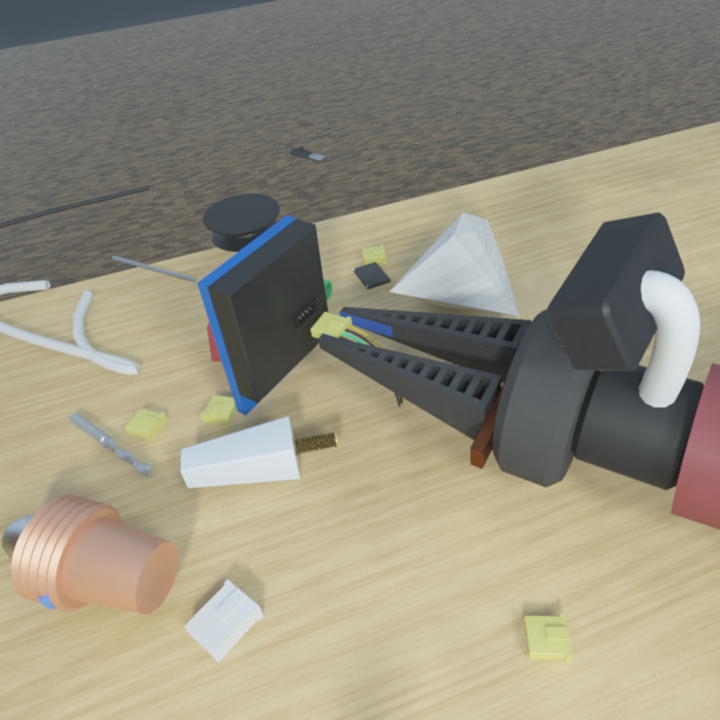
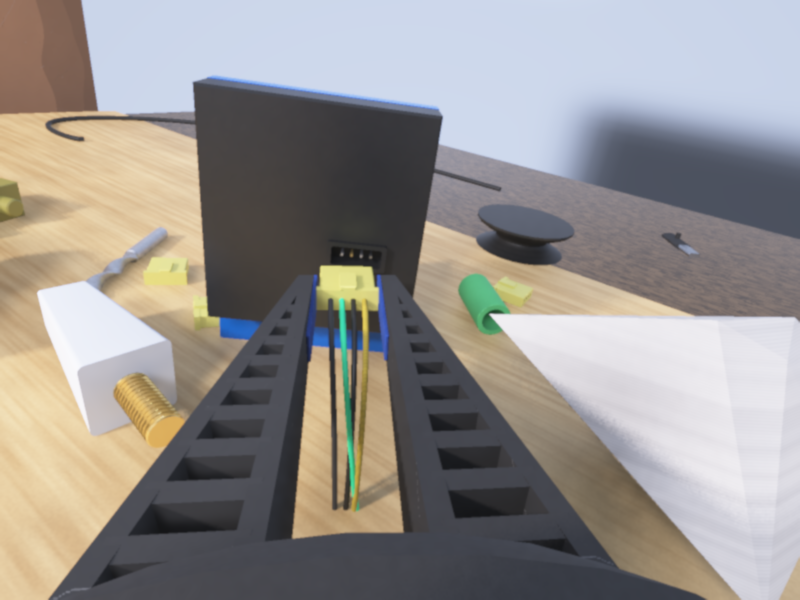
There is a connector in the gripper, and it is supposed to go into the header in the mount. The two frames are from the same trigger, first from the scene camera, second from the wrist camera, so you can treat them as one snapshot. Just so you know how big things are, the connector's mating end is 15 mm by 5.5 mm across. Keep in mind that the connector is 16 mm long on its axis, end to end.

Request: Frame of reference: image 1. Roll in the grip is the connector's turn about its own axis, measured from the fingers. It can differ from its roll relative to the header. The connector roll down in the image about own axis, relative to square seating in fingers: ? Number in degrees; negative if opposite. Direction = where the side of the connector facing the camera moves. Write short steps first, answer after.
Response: Across its leading end, its midline runs from [311, 332] to [325, 315]
Square in the fingers, that would run from [311, 333] to [325, 314]
So it's rolled about 2° up in the image
Answer: -2
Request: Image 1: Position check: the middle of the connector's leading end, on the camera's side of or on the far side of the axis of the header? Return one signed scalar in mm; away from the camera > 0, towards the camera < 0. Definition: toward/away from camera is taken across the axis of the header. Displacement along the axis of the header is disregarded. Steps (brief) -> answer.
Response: Image 1: leading end at [318, 323], header at [307, 314]
Image 2: leading end at [346, 274], header at [356, 257]
Let g be the gap along the axis, d the offset away from image 1's camera, and s the offset downward in image 1
s ≈ 2.8 mm
In image 1 it looks 7.3 mm out along the axis: 0.84 g + 0.54 d = 7.3
In image 2 it looks -2.3 mm across the axis (right is positive): 0.69 d - 0.72 s = -2.3
Solving: g = 9.0 mm, d = -0.4 mm
Answer: -0.4
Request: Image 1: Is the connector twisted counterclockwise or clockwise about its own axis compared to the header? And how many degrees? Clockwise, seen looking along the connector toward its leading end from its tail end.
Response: 3 degrees counterclockwise
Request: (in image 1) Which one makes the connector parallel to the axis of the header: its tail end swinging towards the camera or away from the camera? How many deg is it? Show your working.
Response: Leading end at [318, 323]
10 mm back along its center line: [334, 328]
If it were straight, that would be at [333, 329]
The difference has a component of 0.6 px away from the camera
At about 0.95 px/mm, that's 0.6 / 0.95 = 0.6 mm
Its tail end leans asin(0.6 / 10) = 3° that way, so its leading end points towards the camera
Answer: 3 degrees towards
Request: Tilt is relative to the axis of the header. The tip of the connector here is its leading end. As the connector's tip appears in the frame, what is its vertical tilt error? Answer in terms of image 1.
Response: Tip tilted down
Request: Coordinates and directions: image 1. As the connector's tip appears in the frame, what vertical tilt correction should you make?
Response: Tip tilted up
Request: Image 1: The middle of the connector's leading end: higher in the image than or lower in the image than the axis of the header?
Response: Lower
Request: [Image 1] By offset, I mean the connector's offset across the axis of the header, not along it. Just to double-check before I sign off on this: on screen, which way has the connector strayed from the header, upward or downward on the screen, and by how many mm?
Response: Downward, 2.8 mm
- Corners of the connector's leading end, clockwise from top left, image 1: [324, 311], [326, 318], [312, 336], [310, 329]
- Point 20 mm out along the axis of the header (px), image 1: [337, 325]
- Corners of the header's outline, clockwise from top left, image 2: [331, 245], [382, 251], [380, 269], [330, 264]
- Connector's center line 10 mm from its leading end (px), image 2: [347, 290]
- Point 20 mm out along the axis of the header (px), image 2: [352, 287]
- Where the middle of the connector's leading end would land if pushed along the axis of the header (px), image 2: [348, 261]
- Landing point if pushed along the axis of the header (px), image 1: [305, 318]
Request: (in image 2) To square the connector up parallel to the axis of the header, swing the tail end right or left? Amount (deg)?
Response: 5 degrees left
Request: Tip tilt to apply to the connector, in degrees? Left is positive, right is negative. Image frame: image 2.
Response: -5°
